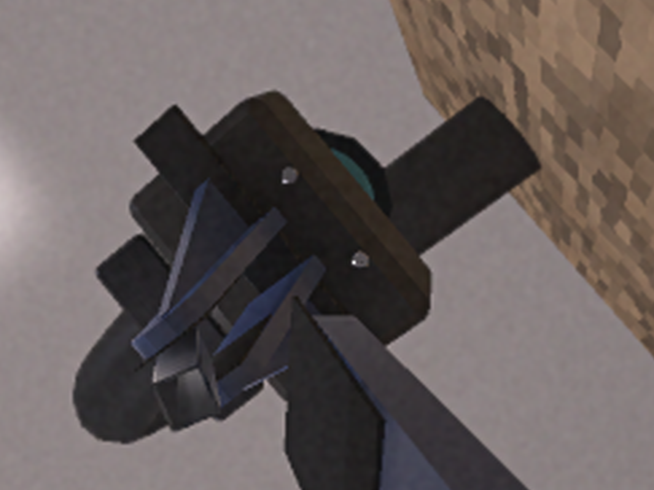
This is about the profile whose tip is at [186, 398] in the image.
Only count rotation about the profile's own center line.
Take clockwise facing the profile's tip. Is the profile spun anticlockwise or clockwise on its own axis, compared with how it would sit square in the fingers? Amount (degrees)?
15° clockwise
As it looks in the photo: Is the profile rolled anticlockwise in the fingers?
No
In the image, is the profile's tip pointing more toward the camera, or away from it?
Toward
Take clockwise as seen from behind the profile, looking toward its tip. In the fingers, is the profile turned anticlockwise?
Yes
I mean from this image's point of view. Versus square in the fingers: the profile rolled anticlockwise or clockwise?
Clockwise
